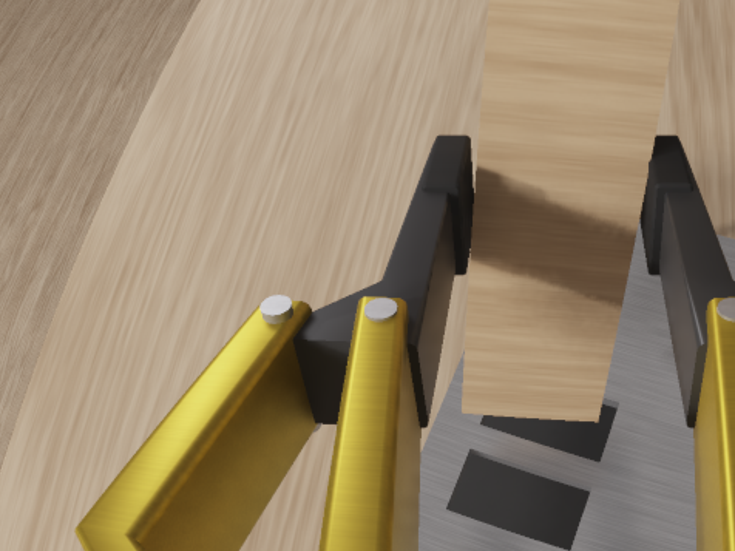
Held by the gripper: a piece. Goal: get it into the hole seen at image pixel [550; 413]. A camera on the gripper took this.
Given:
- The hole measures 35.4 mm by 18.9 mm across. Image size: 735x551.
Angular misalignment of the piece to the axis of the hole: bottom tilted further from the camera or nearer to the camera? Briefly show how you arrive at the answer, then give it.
If it were straight, the piece would be seen about 20° from end-on
It's seen about 45° from end-on
Its top leans 45 - 20 = 25° further from the camera, so its bottom points nearer to the camera
Answer: Nearer

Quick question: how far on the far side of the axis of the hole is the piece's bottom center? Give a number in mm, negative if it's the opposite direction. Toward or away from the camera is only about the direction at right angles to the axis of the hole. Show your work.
Bottom at (529, 398), hole at (550, 413)
Gap along the axis ≈ 36.8 mm
Pushed straight in, it lands at (533, 443)
Its miss has a component of 28.5 px nearer to the camera
Scale that way ≈ 3.34 px/mm
Offset = 28.5 / 3.34 = 8.5 mm
Answer: -8.5

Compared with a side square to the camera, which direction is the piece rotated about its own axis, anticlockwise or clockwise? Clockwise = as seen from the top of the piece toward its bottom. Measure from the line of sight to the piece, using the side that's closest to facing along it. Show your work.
Across its bottom, its midline runs from (468, 394) to (590, 402)
Square to the camera, that would run from (468, 390) to (590, 406)
So it's rolled about 5° anticlockwise
Answer: Anticlockwise

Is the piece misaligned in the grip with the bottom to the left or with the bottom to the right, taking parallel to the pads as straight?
Left

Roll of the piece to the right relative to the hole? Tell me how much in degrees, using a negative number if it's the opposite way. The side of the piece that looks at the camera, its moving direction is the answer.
18

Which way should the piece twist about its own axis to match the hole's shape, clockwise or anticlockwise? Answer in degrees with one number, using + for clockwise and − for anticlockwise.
18

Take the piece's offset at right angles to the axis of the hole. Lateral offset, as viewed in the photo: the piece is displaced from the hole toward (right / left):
Left

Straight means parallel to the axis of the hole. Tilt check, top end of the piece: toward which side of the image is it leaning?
Right
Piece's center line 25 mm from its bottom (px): (539, 318)
